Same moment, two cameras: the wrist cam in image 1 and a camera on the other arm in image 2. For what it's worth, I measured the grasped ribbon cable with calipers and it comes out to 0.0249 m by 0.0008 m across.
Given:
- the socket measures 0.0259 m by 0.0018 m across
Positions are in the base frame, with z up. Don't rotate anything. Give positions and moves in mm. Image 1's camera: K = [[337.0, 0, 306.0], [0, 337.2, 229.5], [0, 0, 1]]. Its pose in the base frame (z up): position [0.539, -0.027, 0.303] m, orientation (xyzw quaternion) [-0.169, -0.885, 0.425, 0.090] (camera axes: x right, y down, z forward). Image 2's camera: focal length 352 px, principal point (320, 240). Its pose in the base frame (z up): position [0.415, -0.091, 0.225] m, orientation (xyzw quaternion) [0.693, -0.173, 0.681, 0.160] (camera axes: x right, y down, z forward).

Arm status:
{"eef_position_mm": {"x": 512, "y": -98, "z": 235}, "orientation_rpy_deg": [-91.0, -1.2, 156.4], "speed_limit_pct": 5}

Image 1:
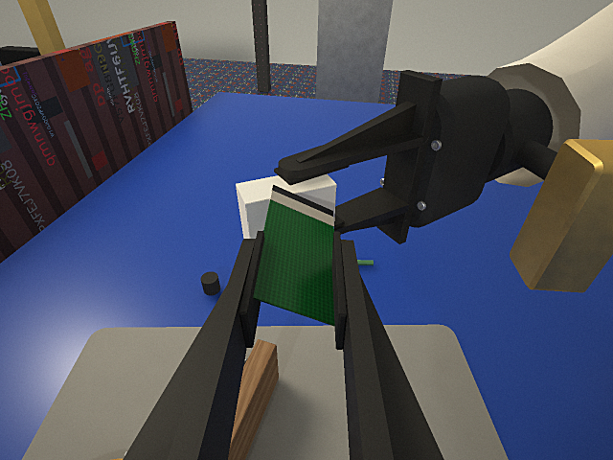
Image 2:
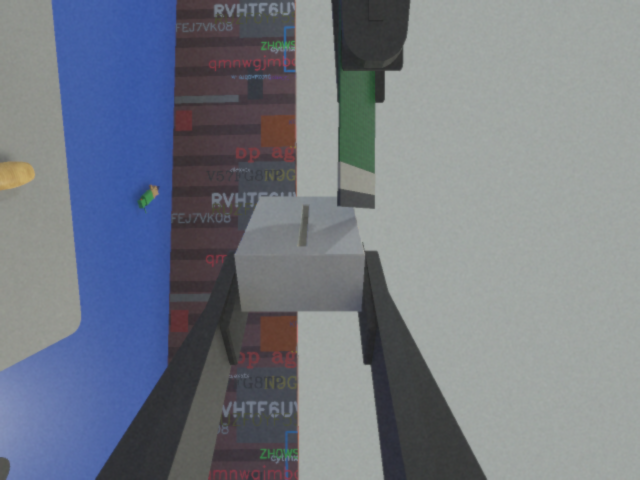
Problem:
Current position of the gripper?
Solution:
{"x": 512, "y": -98, "z": 235}
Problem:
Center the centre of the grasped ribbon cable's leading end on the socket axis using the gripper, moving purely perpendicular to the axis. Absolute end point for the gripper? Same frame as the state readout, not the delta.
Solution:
{"x": 513, "y": -98, "z": 221}
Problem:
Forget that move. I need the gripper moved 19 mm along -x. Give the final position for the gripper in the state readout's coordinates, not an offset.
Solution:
{"x": 493, "y": -98, "z": 235}
